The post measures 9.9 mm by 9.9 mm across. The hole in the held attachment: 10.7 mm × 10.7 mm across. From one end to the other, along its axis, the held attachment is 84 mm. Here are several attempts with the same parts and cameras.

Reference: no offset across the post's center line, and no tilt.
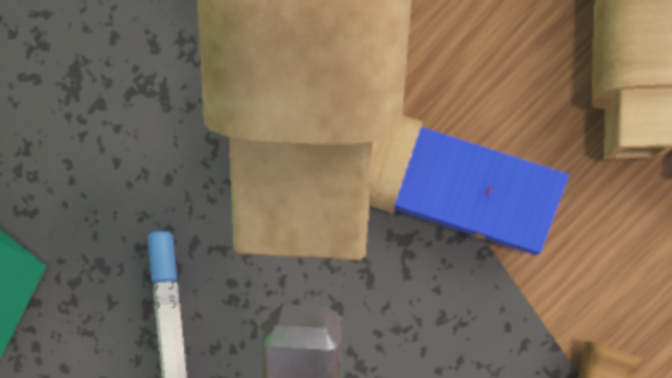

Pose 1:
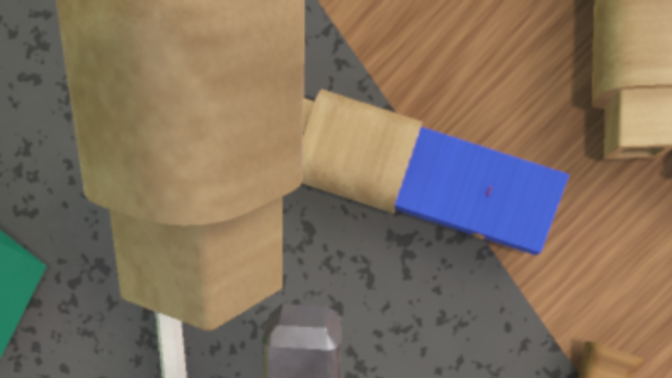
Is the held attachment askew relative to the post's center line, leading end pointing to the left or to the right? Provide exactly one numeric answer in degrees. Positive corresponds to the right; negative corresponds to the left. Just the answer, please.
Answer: 0

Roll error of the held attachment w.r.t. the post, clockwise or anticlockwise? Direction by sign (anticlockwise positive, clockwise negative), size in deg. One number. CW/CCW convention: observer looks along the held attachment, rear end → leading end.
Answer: -30
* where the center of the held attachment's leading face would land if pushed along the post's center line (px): (204, 313)

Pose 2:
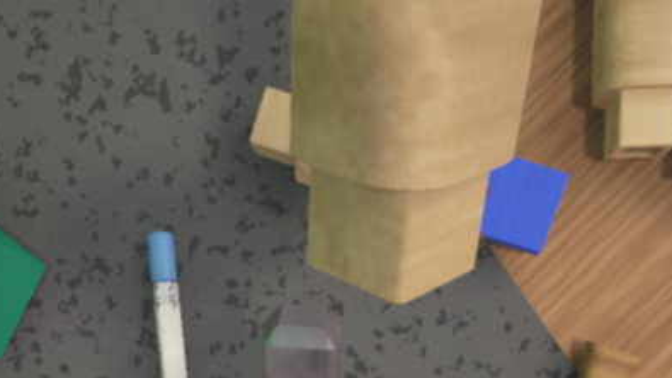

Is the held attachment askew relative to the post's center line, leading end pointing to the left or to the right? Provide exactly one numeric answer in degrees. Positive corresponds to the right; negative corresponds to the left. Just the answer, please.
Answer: -1
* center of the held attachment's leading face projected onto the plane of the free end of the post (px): (385, 322)

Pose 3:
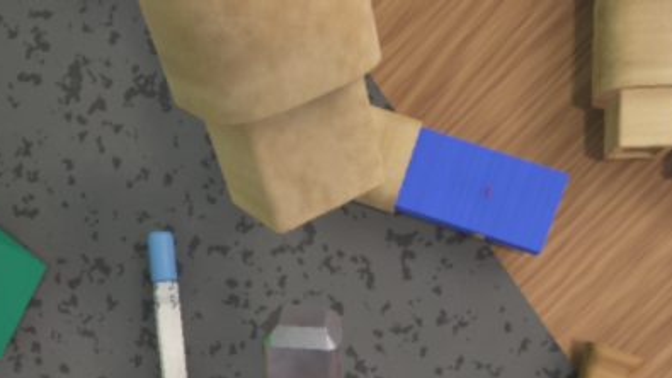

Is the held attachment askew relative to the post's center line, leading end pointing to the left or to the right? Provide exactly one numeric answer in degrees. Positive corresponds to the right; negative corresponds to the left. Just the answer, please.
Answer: 16

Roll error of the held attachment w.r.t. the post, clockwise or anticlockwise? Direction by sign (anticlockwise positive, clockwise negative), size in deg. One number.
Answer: 32
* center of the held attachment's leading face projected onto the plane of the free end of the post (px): (305, 297)

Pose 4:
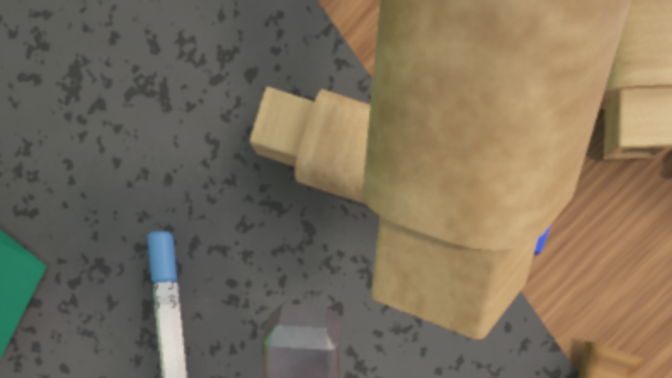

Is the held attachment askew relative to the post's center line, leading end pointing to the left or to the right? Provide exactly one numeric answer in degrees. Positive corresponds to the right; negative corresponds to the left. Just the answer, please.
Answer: -2

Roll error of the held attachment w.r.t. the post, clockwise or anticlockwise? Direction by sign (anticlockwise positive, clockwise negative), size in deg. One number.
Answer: -27
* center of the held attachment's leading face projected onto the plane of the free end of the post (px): (445, 320)

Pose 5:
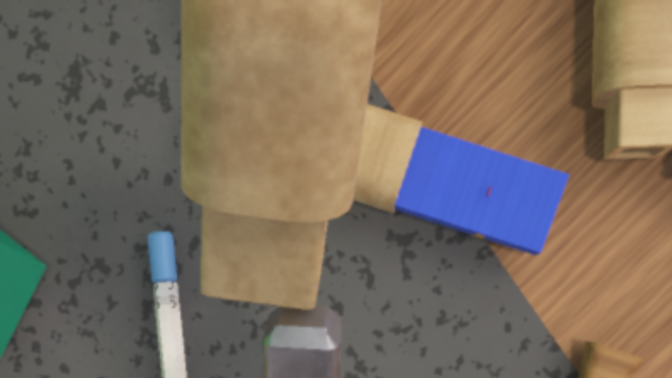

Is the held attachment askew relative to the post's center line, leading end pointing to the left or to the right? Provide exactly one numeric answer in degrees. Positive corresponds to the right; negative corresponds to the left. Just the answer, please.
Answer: -5

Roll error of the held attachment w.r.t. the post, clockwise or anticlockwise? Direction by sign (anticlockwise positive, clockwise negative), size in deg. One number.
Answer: 0
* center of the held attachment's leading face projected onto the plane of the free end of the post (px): (264, 284)

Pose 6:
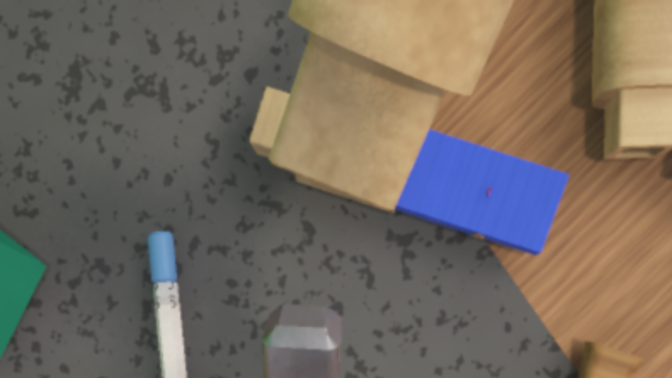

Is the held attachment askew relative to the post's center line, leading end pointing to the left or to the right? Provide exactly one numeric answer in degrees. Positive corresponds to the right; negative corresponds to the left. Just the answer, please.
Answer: -20

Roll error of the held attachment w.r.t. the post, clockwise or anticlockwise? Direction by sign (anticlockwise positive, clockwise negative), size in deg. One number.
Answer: 0
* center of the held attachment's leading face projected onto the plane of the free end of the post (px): (328, 307)
